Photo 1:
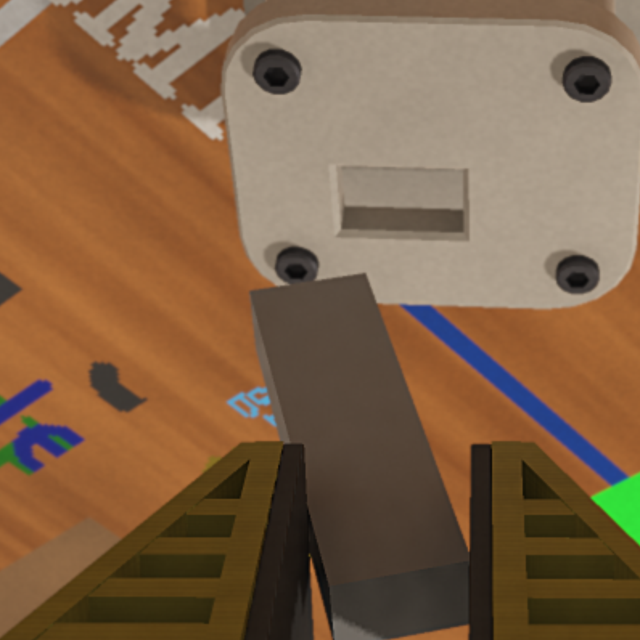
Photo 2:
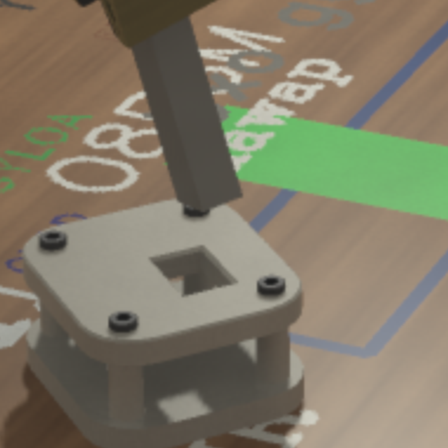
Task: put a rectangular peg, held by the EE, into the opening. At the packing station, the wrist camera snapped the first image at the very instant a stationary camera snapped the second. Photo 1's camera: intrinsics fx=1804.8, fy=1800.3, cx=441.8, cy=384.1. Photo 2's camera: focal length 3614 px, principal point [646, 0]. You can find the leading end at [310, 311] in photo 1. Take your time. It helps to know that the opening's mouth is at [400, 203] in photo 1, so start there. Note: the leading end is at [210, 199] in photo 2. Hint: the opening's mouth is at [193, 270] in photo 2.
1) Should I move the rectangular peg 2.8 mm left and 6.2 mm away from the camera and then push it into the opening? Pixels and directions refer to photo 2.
Not yet. Tilt the rectangular peg's tail end 14.4 degrees right and 12.9 degrees towards the camera, pivoting on its leading end. Then make that move, and push it straight in.
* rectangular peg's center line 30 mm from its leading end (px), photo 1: [378, 526]
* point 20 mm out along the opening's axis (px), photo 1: [381, 350]
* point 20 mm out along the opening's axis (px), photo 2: [189, 149]
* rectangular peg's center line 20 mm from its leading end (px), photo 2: [171, 69]
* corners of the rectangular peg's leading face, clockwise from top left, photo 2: [177, 201], [217, 186], [243, 196], [203, 212]
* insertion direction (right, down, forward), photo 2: [-0.02, 0.91, 0.42]
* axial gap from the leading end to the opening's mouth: 15.0 mm
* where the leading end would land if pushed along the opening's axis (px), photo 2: [213, 290]
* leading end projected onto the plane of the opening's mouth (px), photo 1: [328, 203]
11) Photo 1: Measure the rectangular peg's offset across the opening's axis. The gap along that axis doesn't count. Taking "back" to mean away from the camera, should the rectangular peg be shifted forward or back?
forward
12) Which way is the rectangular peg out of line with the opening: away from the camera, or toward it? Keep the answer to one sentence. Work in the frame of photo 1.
It is out of line away from the camera.
